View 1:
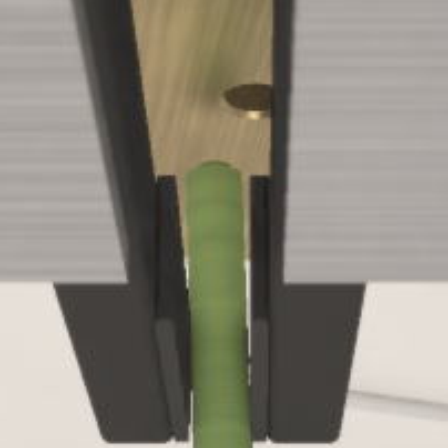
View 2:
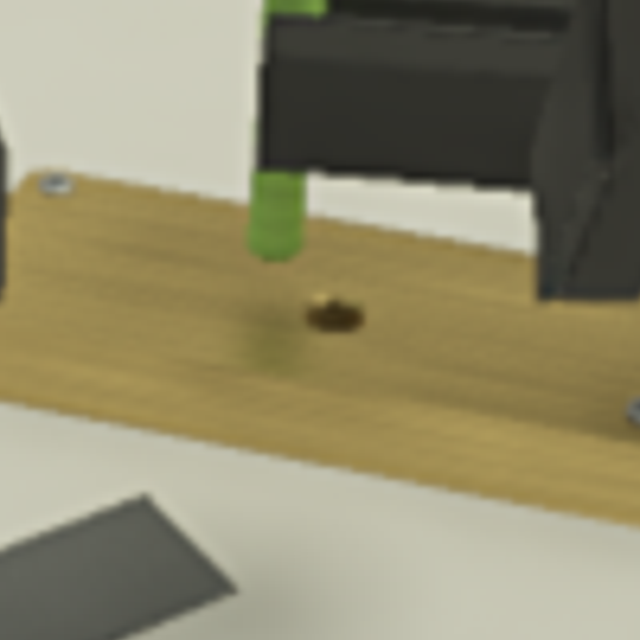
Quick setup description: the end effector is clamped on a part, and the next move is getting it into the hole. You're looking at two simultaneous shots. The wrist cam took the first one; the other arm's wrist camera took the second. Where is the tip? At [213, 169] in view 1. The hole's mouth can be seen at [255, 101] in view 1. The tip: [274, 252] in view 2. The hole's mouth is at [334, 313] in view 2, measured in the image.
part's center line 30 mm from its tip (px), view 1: [220, 397]
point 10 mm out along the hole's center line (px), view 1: [256, 177]
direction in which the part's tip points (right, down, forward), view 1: [-0.04, -0.95, 0.30]
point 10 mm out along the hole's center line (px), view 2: [339, 245]
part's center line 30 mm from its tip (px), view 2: [289, 38]
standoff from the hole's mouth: 4.9 mm
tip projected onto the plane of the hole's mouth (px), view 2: [272, 284]
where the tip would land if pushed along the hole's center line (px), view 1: [213, 134]
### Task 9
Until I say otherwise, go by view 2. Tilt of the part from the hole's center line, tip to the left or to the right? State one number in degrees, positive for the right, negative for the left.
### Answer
-1
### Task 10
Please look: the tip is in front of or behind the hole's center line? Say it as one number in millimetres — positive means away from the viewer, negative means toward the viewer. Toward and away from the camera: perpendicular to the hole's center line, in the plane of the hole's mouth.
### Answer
5.7
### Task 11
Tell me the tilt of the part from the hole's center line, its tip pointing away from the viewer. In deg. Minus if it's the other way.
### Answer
2
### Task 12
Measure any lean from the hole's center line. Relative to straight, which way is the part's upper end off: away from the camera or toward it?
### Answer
Its upper end is off toward the camera.
